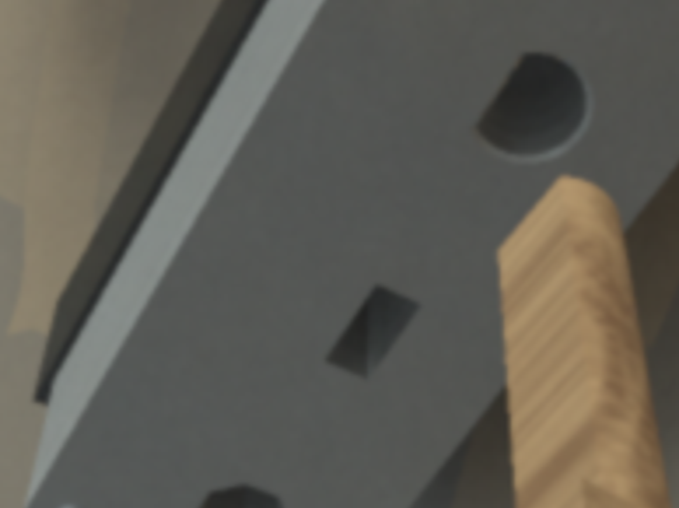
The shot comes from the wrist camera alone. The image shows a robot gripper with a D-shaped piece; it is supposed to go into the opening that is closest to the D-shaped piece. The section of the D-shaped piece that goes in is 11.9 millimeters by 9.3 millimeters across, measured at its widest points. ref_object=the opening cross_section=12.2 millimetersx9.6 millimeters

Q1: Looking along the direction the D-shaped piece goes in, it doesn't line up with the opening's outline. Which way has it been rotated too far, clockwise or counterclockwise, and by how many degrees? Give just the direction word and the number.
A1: clockwise 3.6
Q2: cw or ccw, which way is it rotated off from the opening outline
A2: cw
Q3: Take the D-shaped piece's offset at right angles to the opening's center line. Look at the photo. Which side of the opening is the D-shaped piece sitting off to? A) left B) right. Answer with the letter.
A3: B
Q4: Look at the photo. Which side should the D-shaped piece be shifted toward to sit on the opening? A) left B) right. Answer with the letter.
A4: A
